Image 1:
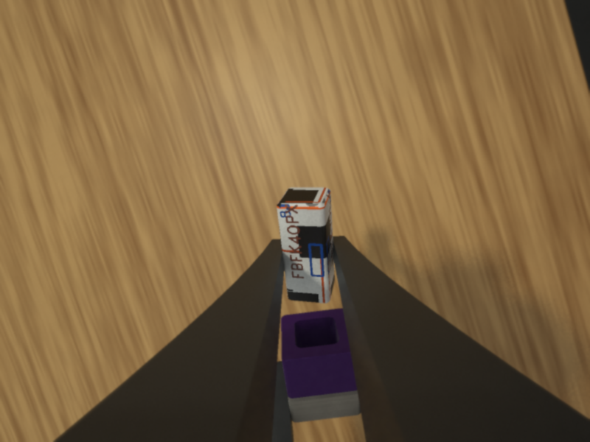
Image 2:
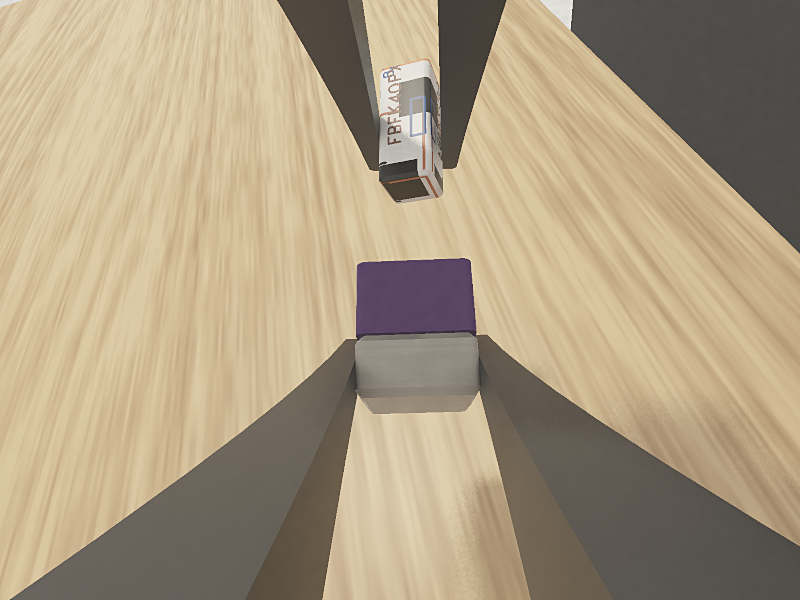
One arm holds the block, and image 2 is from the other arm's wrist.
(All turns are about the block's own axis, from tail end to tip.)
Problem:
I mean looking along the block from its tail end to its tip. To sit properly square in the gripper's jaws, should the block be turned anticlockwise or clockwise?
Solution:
anticlockwise

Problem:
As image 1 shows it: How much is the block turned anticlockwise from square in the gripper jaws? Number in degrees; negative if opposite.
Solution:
-13

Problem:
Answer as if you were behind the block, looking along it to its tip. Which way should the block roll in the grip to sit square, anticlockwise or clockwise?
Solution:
anticlockwise
